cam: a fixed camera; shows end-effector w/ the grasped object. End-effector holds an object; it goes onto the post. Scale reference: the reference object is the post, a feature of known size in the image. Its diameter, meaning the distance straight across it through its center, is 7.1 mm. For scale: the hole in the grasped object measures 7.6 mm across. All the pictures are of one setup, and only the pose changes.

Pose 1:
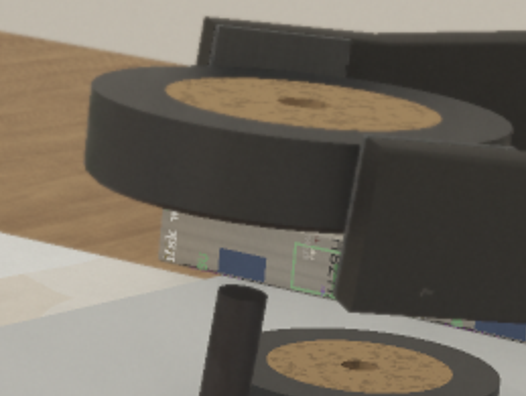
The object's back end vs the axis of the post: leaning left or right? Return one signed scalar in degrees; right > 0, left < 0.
-4
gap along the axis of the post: 17.9 mm

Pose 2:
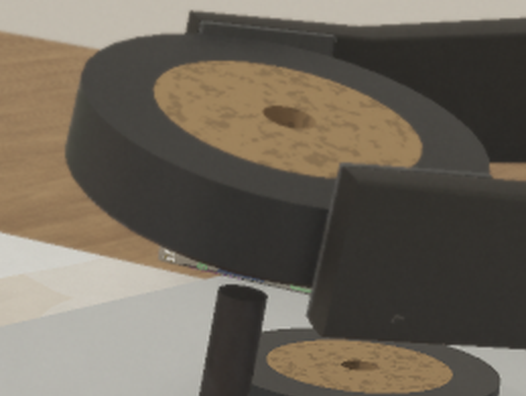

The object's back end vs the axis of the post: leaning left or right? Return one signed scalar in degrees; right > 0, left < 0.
4
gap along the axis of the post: 15.2 mm

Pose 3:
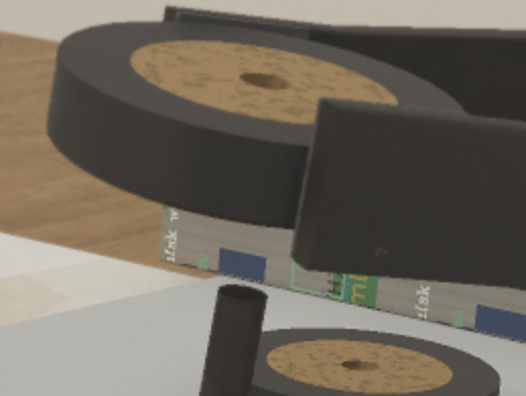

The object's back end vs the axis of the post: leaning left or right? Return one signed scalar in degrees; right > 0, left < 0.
0
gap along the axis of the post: 18.3 mm

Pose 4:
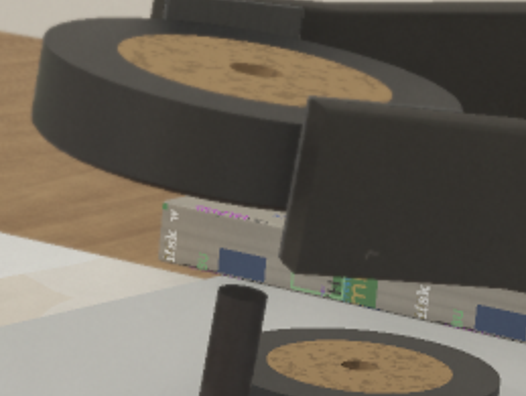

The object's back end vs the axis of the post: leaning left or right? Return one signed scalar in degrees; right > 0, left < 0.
0
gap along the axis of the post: 20.9 mm

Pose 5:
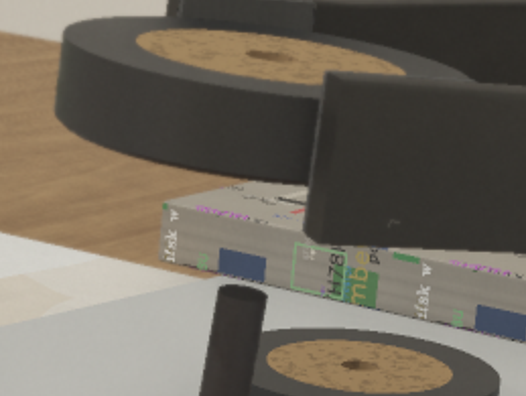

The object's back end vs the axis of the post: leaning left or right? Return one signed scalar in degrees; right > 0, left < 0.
-3
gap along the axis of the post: 21.9 mm

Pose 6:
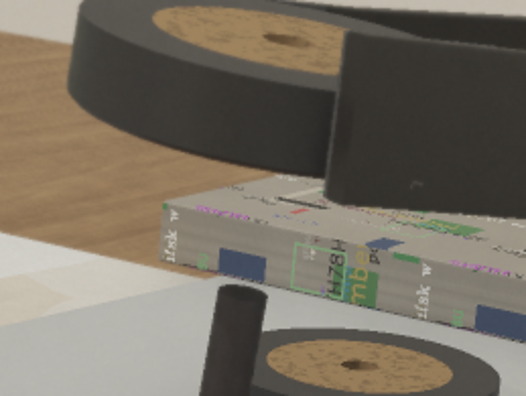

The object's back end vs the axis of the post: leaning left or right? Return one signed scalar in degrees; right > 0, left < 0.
0
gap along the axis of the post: 25.2 mm

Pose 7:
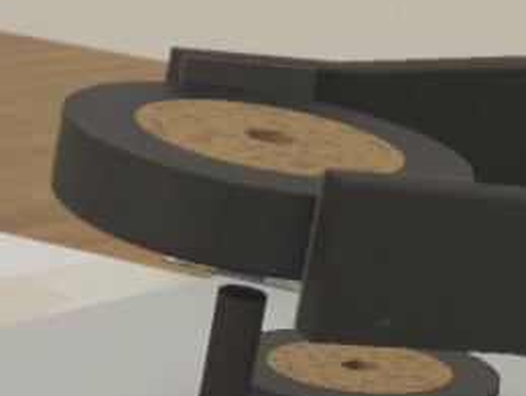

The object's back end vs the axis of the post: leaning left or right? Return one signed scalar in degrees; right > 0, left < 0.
0
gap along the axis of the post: 11.3 mm

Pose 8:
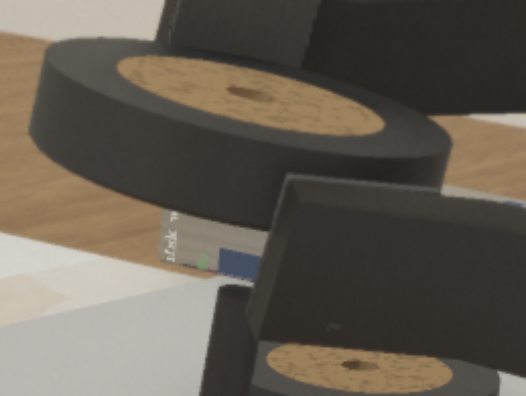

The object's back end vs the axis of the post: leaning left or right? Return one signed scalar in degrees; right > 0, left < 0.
3
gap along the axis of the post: 16.5 mm
